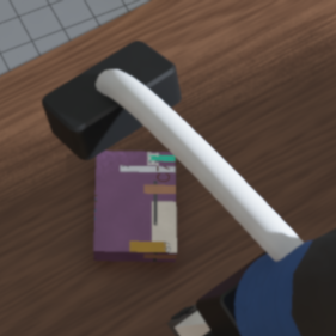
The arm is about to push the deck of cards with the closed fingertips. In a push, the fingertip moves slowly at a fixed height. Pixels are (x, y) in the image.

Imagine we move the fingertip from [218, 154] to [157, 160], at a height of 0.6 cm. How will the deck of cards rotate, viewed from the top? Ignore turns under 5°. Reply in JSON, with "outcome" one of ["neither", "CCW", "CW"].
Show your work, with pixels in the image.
In the image, it goes mostly left.
The center of mass is at [135, 205].
The push's line passes above the center of mass.
Pushing left, above the center of mass, turns it counterclockwise.
Answer: {"outcome": "CCW"}
